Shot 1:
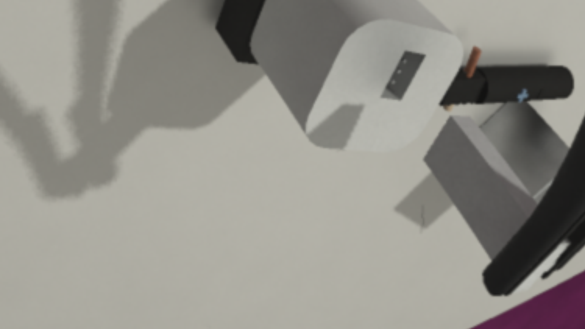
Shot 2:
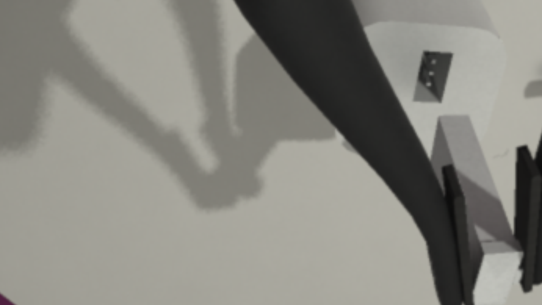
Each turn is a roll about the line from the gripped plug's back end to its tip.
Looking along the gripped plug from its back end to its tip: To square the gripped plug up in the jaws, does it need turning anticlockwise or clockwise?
anticlockwise

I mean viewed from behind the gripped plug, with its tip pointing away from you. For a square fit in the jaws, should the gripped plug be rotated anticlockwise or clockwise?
anticlockwise

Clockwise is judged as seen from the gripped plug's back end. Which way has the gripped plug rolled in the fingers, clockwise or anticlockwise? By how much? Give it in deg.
clockwise, 15 degrees

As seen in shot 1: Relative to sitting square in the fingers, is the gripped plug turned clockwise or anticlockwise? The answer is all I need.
clockwise
